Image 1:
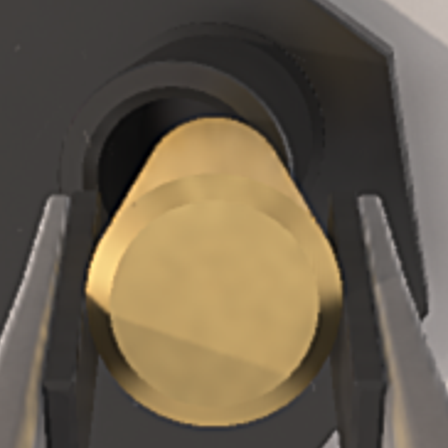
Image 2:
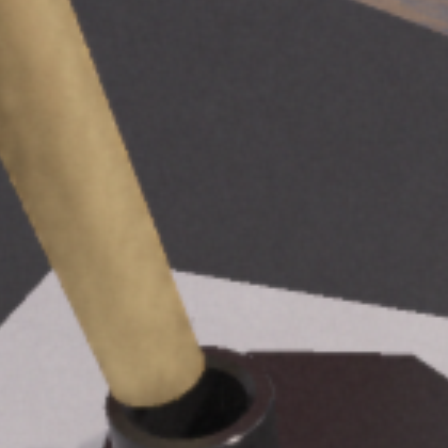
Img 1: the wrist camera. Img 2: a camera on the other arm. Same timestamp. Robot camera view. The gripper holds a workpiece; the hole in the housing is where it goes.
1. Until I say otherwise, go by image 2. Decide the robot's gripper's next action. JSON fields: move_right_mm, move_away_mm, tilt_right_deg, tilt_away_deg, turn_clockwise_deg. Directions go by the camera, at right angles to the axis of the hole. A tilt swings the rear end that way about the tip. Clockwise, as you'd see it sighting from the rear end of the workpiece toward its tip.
{"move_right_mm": 5.6, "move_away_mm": -3.1, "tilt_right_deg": 9, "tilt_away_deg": 2, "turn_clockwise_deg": 0}
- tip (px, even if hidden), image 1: (214, 187)
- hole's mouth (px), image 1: (174, 180)
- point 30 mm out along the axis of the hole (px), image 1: (139, 222)
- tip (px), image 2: (159, 378)
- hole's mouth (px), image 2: (189, 395)
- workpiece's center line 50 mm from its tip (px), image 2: (74, 179)
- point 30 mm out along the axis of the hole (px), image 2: (169, 276)
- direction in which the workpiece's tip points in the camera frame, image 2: [0.17, 0.67, 0.72]
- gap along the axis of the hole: 3.4 mm
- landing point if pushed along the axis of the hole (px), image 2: (161, 390)
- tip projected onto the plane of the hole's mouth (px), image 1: (217, 183)
